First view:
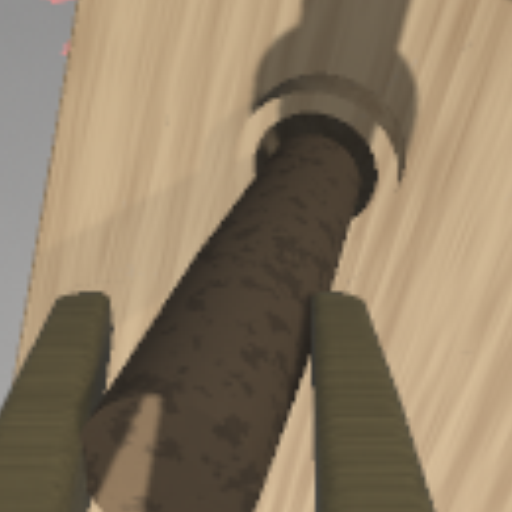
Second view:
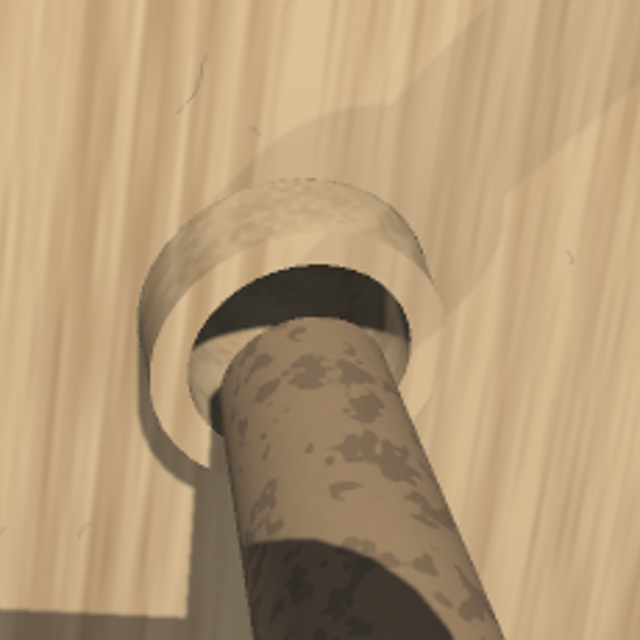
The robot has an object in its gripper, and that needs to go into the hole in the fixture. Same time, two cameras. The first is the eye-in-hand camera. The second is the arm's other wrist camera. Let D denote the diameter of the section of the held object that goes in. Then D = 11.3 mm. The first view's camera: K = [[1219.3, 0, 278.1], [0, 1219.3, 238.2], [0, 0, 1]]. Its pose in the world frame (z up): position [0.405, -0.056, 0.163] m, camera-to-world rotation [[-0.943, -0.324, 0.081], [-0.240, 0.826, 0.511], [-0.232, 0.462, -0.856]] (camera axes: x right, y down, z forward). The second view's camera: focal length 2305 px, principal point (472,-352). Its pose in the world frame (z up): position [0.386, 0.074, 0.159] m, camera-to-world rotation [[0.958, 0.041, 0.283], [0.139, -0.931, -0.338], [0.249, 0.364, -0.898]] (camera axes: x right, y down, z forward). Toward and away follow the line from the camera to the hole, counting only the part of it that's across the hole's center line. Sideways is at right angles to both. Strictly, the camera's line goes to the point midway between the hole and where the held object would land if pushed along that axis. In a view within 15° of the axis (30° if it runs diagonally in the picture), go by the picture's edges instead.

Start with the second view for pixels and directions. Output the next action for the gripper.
It's lined up and straight, so push it straight in.
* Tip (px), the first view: (312,179)
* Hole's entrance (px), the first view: (315,171)
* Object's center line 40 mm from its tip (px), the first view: (186,435)
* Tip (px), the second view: (303,388)
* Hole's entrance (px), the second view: (300,359)
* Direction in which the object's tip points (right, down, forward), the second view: [-0.25, -0.36, 0.90]
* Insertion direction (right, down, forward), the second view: [-0.25, -0.36, 0.90]
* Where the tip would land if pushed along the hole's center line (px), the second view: (296,363)
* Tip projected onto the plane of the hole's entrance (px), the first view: (317,170)

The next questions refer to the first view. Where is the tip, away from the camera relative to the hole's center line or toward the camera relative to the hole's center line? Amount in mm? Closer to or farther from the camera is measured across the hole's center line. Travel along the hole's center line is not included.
Toward, 0.2 mm

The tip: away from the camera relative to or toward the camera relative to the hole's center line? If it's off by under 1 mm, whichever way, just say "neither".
neither
